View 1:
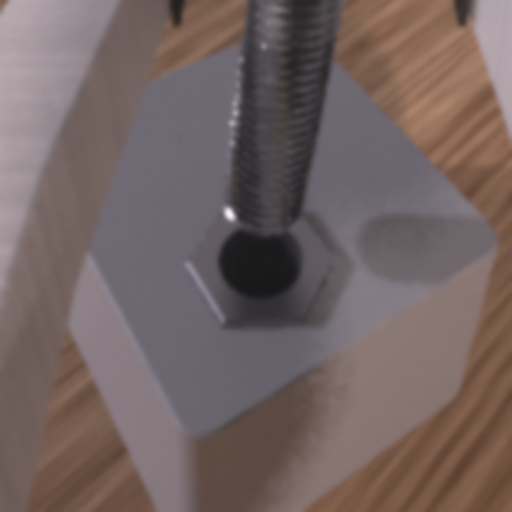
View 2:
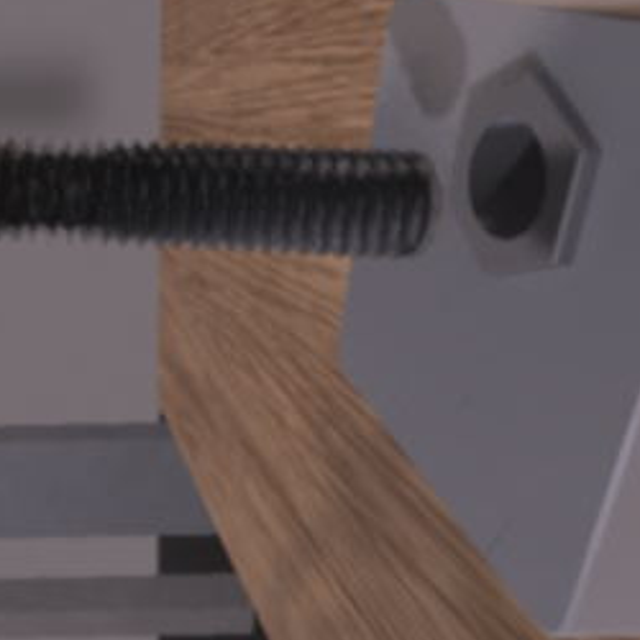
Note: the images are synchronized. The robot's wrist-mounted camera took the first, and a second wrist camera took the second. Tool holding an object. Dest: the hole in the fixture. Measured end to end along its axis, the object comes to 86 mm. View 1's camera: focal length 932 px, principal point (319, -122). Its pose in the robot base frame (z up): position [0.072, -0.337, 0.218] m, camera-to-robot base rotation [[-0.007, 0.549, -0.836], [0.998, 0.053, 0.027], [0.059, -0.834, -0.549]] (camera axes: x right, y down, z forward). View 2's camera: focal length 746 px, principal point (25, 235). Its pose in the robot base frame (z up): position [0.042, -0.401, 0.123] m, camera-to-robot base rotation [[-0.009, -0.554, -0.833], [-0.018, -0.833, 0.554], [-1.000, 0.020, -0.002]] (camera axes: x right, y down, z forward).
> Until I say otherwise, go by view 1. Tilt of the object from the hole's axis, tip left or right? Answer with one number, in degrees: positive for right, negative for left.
-4

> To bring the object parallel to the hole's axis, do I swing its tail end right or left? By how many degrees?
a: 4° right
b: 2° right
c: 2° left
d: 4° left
d
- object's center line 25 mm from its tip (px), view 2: (237, 198)
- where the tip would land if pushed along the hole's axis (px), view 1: (262, 234)
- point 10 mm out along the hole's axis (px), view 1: (262, 226)
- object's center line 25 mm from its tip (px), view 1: (277, 113)
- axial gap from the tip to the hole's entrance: 9.8 mm
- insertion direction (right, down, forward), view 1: [-0.06, 0.83, 0.55]
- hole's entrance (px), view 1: (261, 259)
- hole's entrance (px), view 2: (504, 179)
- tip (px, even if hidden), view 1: (263, 202)
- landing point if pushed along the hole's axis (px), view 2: (484, 203)
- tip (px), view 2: (415, 205)

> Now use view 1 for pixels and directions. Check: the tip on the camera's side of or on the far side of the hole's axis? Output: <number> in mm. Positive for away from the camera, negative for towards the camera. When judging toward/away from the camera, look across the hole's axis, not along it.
5.4

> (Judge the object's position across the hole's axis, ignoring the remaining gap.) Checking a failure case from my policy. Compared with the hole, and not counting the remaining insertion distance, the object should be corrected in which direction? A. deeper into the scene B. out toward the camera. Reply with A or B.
B
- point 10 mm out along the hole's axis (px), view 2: (430, 181)
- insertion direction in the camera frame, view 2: [1.00, -0.02, 0.00]
